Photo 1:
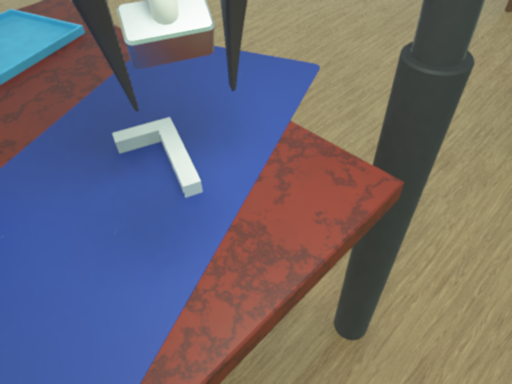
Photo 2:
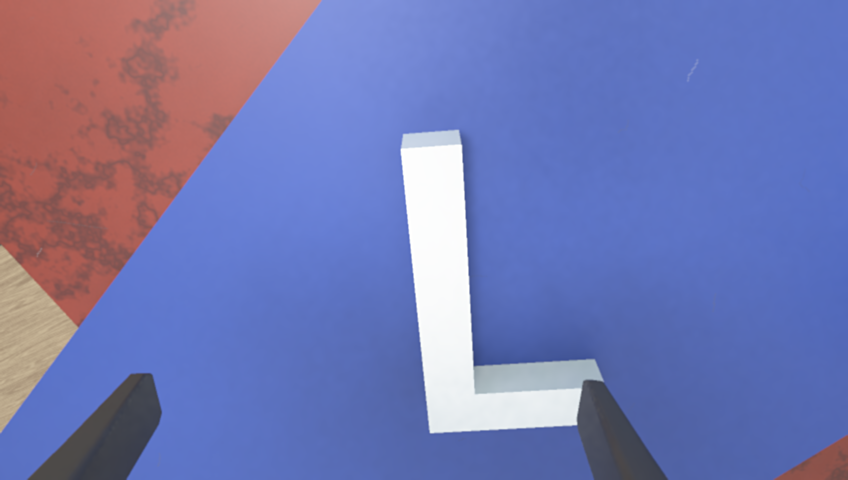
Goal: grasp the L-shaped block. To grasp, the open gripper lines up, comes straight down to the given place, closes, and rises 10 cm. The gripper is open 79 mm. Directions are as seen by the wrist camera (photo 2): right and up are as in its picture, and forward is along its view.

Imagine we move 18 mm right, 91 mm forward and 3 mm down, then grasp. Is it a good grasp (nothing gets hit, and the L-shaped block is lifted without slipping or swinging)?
Yes
